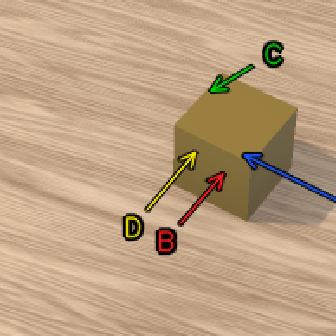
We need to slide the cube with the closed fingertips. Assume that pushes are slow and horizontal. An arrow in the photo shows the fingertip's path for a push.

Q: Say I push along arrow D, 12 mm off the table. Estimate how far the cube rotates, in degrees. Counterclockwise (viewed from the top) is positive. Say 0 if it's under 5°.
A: -26
